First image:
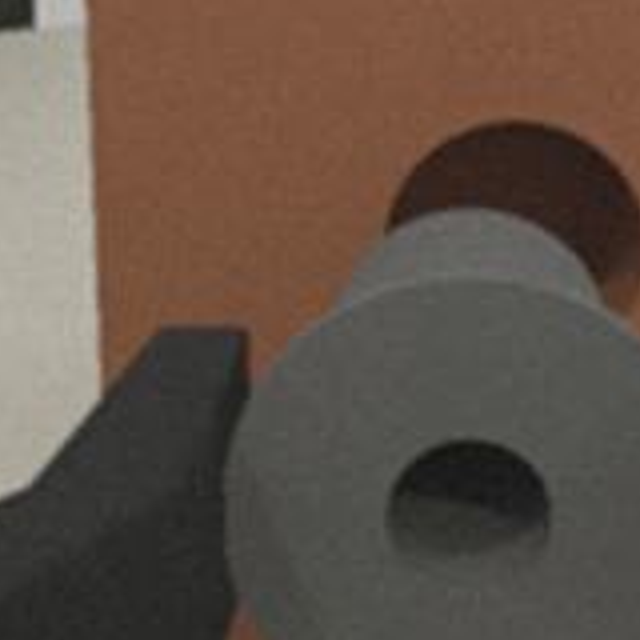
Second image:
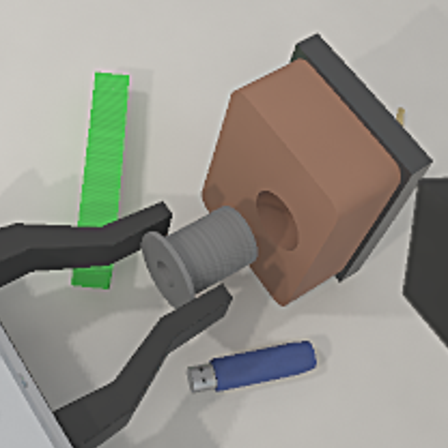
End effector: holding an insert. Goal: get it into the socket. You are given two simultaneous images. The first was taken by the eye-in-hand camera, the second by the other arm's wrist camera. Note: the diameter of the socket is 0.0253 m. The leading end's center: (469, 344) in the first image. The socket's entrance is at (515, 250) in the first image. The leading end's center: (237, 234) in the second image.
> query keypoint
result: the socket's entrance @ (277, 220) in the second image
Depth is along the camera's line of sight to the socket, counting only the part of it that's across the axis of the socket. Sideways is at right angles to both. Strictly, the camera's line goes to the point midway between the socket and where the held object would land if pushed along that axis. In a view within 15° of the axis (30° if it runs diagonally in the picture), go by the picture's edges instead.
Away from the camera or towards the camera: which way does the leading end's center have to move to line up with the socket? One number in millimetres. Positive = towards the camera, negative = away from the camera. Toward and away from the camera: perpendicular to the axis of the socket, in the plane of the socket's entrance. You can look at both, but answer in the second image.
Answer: +5.3
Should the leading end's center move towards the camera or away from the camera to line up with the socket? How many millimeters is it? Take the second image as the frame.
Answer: towards, 5.3 mm
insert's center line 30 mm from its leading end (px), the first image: (469, 501)
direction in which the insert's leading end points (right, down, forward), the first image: [0.00, -0.17, 0.98]
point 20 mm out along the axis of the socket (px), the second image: (234, 245)
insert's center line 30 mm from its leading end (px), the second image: (170, 271)
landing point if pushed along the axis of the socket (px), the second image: (267, 217)
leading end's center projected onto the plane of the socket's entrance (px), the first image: (469, 291)
